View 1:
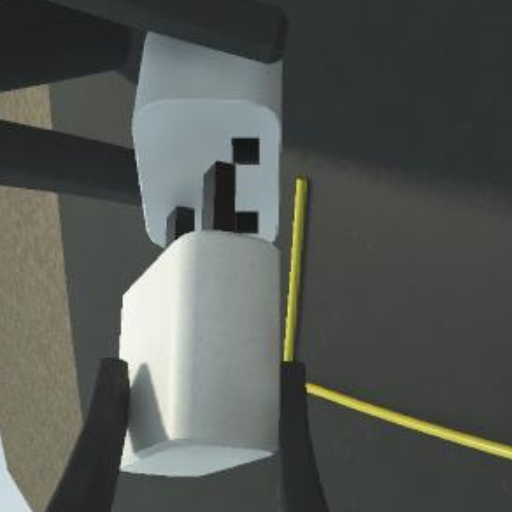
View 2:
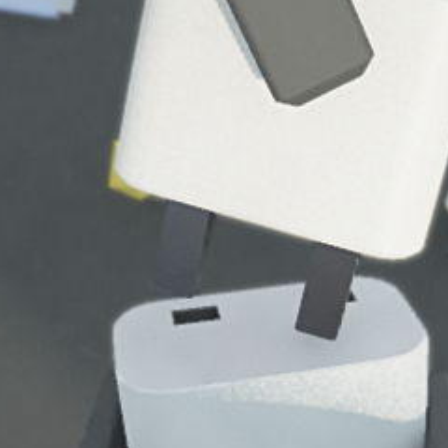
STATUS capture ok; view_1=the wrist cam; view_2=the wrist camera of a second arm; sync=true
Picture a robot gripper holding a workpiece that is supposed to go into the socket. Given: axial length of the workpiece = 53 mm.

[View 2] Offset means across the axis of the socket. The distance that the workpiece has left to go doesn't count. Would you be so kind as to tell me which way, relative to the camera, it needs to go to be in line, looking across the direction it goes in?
Away from the camera

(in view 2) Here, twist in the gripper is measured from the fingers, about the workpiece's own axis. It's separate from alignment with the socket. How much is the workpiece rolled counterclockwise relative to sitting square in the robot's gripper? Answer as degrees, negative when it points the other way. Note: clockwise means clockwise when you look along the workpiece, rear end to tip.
-23

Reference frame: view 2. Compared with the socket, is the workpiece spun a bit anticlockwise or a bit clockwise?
clockwise

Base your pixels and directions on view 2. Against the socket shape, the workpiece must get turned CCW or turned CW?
CCW

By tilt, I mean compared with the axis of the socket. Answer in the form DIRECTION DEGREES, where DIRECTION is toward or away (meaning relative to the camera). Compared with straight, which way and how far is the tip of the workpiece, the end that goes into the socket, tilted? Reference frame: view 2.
toward 2

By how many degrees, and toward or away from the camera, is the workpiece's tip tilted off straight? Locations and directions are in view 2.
2 degrees, toward the camera.

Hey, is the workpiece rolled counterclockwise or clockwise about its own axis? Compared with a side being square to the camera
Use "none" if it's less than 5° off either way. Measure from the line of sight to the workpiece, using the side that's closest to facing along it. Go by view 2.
Clockwise

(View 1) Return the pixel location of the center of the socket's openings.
(246, 188)

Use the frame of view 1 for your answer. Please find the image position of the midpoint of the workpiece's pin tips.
(199, 190)

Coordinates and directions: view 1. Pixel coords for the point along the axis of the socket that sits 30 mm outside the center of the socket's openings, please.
(242, 314)

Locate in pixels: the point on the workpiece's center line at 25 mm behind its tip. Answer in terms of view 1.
(194, 314)

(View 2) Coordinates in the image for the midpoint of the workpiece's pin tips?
(245, 311)

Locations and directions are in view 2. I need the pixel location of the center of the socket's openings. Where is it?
(264, 306)

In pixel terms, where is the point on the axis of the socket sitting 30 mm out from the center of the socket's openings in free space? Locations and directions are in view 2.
(252, 125)

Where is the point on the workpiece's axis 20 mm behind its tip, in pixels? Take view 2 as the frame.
(273, 185)

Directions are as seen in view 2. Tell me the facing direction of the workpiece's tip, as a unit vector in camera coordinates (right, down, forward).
[-0.23, 0.93, 0.28]

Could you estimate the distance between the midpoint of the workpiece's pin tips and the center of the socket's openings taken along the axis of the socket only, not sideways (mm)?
4.3

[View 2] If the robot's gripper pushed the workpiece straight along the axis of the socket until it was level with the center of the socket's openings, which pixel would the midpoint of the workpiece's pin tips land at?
(247, 336)

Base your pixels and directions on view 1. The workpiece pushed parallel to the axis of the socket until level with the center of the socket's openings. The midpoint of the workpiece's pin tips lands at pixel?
(200, 174)
